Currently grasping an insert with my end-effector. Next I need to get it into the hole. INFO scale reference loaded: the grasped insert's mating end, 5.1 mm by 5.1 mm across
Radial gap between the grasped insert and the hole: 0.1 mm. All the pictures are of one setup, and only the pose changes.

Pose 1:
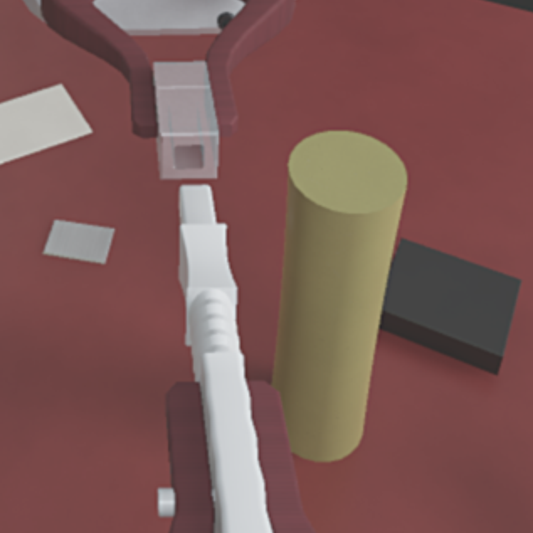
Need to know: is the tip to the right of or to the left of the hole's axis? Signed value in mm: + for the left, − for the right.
0.0

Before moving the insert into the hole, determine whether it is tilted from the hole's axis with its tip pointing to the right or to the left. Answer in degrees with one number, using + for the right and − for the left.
0

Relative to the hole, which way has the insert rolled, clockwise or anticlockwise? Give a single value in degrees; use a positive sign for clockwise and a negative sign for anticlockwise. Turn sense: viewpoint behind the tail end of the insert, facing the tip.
0

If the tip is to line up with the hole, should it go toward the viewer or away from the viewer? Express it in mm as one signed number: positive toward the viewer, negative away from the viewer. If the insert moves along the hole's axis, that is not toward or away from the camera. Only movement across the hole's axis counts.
0.0

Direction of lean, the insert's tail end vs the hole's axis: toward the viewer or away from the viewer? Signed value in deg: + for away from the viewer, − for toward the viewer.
0

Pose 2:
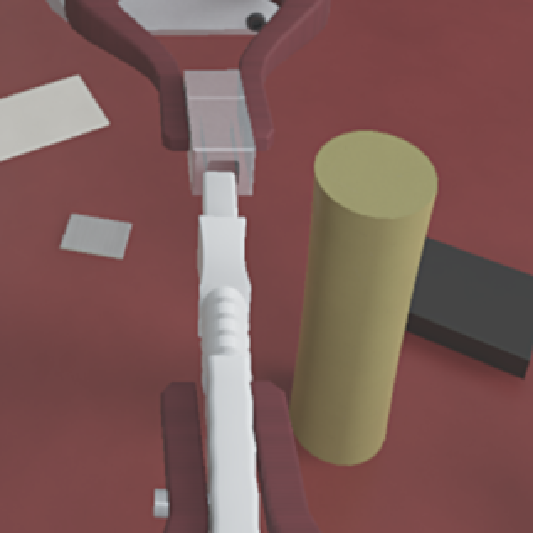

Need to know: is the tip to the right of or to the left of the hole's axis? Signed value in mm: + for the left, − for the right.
1.0

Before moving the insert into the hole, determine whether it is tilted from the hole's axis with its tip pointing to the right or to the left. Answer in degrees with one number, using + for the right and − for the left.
4

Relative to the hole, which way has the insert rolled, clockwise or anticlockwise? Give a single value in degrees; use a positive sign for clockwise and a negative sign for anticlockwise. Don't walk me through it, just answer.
0

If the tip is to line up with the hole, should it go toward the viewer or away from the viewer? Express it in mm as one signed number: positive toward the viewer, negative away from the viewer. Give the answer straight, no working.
-0.4

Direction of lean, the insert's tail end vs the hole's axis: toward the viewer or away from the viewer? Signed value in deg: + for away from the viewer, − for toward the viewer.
3

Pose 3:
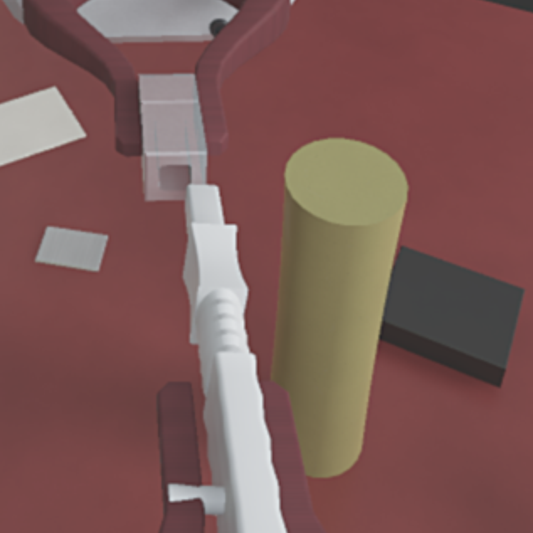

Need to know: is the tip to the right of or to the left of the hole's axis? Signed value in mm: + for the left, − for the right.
-3.8

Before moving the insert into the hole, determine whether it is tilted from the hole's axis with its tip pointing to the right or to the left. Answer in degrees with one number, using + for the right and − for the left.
0

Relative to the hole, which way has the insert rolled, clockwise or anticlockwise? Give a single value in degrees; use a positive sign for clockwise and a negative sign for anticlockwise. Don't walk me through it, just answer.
6

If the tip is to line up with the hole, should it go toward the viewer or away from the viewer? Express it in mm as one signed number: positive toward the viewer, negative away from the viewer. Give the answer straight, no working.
4.3

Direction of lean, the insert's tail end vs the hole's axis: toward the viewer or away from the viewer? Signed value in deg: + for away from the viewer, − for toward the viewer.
0

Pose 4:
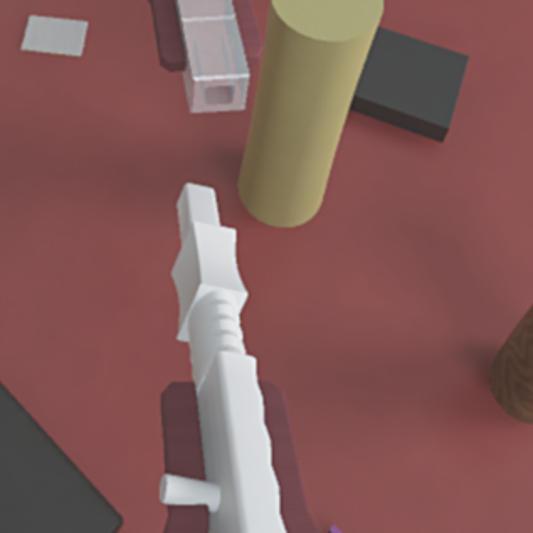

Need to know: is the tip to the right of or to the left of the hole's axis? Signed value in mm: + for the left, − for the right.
7.4

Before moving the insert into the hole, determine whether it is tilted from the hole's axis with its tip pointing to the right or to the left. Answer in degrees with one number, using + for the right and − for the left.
1

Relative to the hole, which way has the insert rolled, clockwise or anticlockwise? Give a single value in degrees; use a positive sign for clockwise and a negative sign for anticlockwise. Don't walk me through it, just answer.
17

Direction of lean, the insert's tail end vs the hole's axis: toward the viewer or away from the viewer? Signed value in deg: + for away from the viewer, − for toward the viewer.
-17

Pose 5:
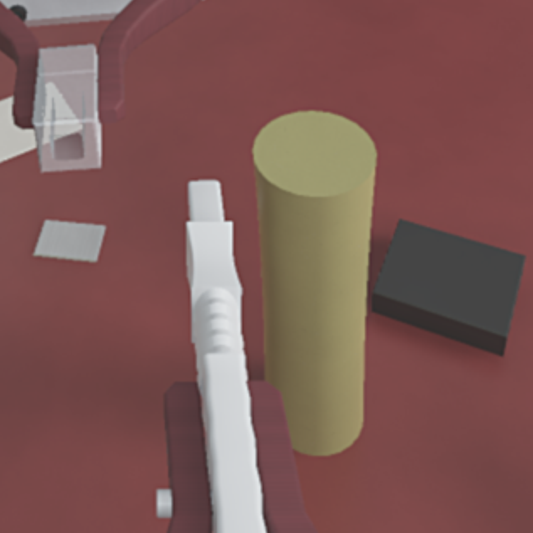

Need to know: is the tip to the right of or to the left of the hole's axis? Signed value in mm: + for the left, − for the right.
-22.1

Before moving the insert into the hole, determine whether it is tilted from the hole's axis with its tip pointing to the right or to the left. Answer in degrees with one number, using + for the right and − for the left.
2

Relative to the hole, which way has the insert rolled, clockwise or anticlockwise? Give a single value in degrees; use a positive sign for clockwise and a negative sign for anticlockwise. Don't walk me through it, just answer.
3

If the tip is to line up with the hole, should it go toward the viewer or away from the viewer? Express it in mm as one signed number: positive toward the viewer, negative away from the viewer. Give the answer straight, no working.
9.4

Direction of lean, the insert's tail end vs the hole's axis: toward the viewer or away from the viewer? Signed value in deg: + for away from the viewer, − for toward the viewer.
1

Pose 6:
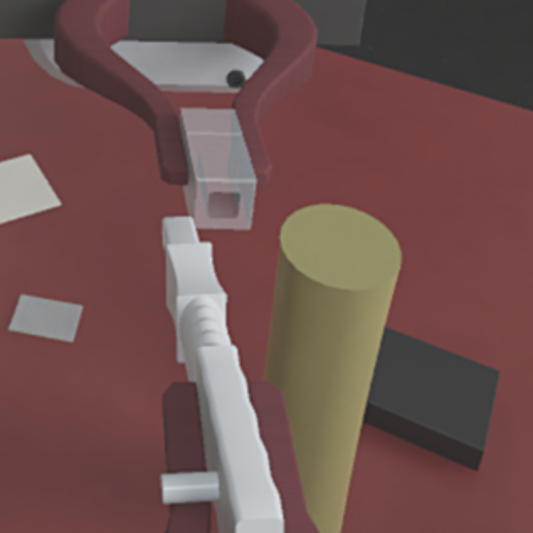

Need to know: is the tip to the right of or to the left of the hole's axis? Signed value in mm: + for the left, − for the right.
8.5

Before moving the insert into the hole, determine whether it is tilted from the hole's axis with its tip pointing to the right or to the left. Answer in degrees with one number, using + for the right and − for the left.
-3

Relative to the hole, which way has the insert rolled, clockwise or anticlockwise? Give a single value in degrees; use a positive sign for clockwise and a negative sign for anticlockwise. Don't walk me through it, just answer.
-4

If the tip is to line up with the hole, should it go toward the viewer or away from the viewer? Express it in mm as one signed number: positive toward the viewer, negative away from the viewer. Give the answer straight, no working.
2.8

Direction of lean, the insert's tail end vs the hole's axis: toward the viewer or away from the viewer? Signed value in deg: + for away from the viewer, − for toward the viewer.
-5
